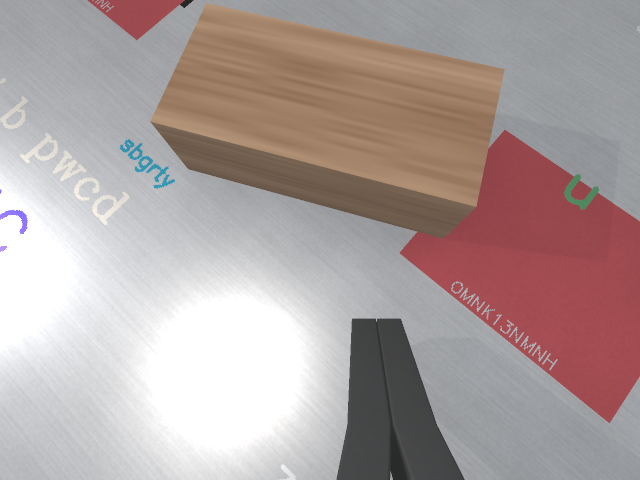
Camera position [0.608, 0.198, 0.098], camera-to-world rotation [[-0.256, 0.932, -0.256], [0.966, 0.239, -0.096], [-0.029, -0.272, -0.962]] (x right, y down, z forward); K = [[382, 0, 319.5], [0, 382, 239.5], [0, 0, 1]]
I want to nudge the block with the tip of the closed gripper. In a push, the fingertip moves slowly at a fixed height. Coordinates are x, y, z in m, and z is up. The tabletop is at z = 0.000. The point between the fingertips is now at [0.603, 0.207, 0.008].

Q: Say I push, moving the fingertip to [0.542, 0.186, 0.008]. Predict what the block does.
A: It slides, and turns counterclockwise by about 35° (seen from above).

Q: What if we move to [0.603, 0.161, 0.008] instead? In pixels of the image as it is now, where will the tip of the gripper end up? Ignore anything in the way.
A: [187, 287]

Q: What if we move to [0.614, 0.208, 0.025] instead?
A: [377, 397]

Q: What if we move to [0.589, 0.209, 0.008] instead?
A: [393, 281]

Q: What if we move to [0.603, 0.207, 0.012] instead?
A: [377, 337]
